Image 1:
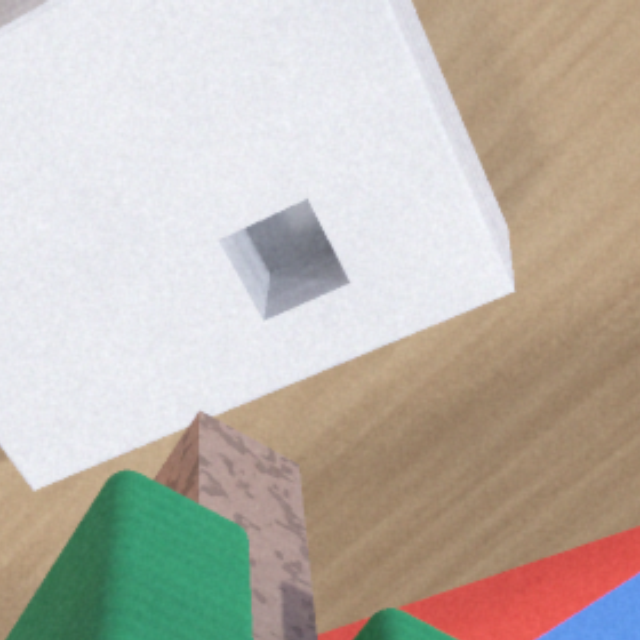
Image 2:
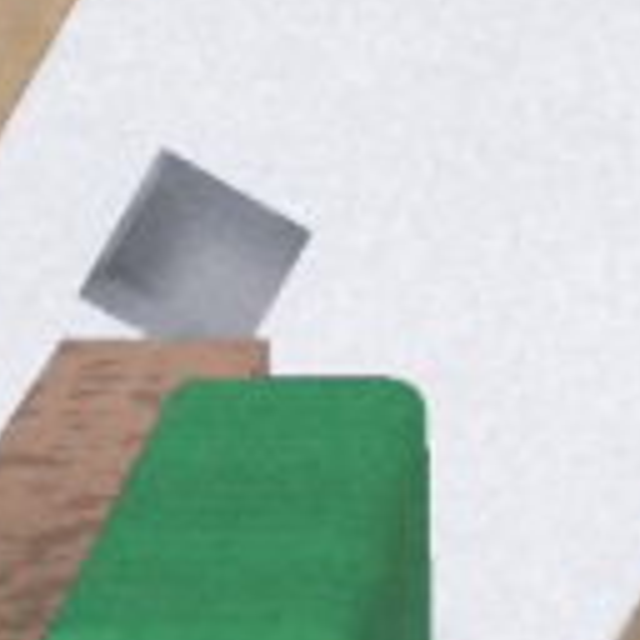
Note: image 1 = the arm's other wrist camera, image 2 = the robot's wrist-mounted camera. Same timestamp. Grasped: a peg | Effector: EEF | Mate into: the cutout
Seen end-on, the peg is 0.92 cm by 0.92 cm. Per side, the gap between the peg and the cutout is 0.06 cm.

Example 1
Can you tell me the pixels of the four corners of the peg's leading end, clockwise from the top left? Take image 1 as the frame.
(199, 409), (299, 464), (237, 548), (140, 498)
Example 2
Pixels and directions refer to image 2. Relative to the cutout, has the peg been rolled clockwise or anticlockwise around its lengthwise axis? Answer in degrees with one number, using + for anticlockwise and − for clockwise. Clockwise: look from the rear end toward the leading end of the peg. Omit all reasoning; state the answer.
30
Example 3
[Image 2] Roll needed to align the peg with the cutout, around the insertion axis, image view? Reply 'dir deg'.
cw 30
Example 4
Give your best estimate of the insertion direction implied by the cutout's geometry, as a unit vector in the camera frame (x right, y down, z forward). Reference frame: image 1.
[0.09, -0.68, 0.72]
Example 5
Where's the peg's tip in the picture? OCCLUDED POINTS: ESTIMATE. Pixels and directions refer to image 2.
(169, 435)
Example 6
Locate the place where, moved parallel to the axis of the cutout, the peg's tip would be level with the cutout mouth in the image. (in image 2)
(270, 299)
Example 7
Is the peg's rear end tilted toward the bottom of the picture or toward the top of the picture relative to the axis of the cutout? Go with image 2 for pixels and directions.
down
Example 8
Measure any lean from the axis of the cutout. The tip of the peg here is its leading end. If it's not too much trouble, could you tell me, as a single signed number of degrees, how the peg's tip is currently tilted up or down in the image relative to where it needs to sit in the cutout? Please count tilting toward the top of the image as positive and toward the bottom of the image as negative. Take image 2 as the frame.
+8°
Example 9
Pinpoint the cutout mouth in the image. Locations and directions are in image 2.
(195, 264)
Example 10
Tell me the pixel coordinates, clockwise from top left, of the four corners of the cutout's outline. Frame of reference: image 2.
(161, 145), (314, 232), (228, 382), (75, 296)
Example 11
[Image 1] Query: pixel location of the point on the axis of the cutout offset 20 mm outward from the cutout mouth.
(272, 362)
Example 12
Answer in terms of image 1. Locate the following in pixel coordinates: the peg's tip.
(219, 481)
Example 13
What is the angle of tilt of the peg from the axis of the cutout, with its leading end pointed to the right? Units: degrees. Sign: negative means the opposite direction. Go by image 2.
2
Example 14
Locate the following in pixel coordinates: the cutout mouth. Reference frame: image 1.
(284, 261)
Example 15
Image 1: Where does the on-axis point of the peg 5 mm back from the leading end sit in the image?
(219, 513)
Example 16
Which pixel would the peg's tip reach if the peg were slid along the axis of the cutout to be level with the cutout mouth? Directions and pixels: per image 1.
(260, 223)
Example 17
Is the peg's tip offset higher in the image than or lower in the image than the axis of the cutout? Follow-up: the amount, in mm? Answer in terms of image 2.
lower, 2.1 mm
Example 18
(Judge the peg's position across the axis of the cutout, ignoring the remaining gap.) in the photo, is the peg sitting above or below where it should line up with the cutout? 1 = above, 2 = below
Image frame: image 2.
2
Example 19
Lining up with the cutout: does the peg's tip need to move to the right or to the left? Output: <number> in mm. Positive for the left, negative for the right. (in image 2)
4.4
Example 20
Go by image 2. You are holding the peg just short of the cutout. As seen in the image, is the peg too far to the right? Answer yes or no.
Yes
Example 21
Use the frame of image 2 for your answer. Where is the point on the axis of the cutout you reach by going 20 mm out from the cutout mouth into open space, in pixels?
(148, 310)
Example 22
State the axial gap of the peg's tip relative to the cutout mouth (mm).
45.4 mm
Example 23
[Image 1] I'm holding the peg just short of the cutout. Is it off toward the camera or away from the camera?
It's off toward the camera.
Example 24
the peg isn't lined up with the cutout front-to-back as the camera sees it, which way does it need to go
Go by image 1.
back, away from the camera
